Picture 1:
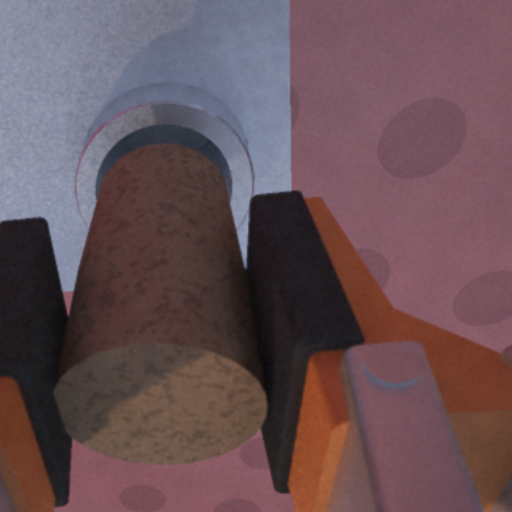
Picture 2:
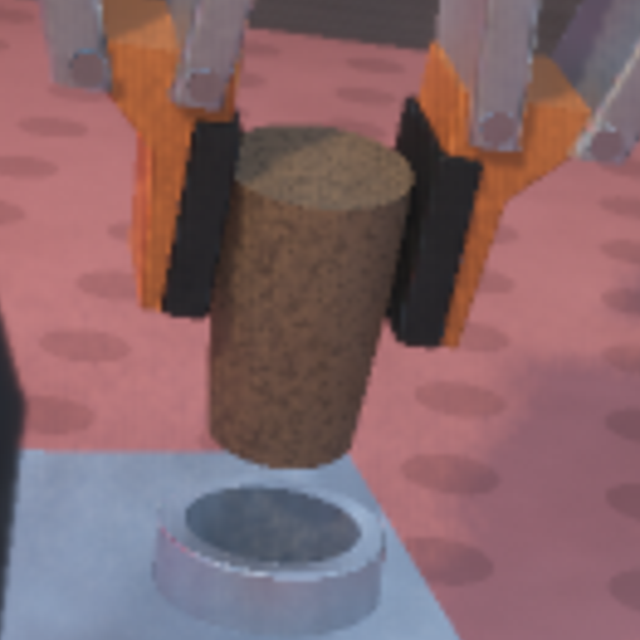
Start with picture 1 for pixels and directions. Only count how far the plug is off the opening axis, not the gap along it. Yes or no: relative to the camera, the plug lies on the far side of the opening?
No
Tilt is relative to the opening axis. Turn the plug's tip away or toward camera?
away
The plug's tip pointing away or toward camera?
toward
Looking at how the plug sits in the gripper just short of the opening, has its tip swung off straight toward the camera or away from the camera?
Its tip has swung 8.9° toward the camera.
